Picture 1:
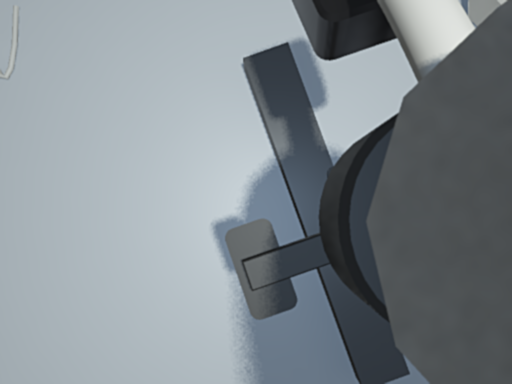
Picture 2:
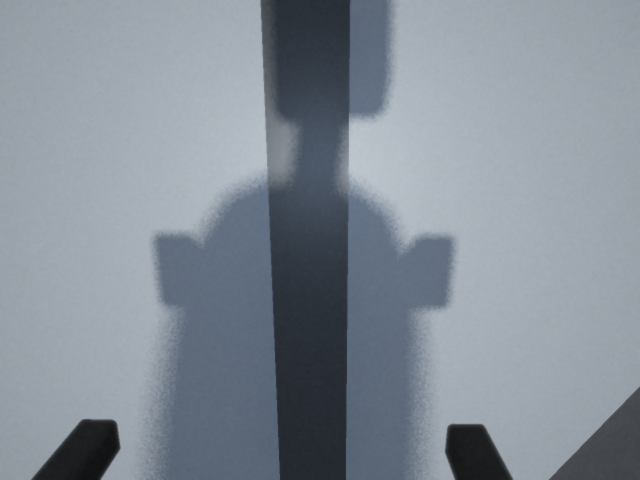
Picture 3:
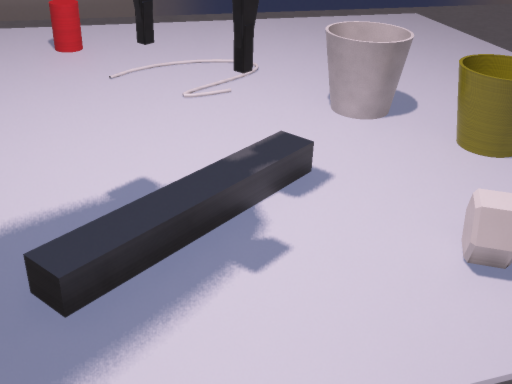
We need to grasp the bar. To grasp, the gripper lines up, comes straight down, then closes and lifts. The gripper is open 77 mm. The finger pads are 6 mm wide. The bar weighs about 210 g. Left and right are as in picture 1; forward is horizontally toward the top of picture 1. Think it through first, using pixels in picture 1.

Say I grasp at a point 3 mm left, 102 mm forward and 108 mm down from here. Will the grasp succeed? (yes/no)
Open fingertips: (264, 93) and (362, 60)
Their height above the table: 12 mm
Way in: a finger hits the bar at (264, 94).
Answer: no
